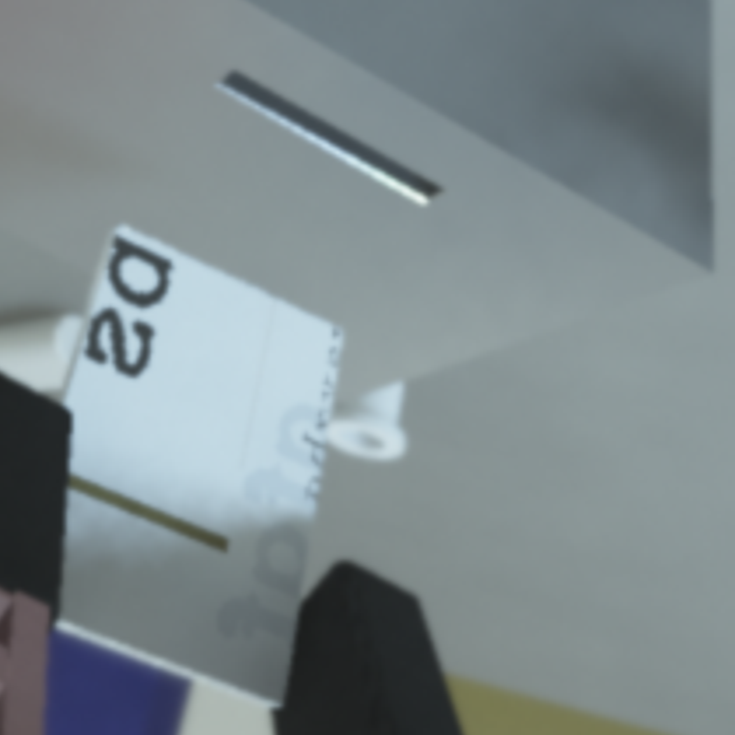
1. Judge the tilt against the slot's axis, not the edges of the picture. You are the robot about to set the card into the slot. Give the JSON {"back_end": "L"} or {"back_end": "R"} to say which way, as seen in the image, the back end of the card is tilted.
{"back_end": "R"}

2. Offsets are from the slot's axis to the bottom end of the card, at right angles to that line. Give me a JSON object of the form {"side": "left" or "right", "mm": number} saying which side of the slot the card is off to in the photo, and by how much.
{"side": "left", "mm": 6.1}

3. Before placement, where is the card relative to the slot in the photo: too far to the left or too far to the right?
It's too far to the left.

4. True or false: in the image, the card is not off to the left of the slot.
False

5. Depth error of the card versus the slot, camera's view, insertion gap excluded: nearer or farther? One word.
farther
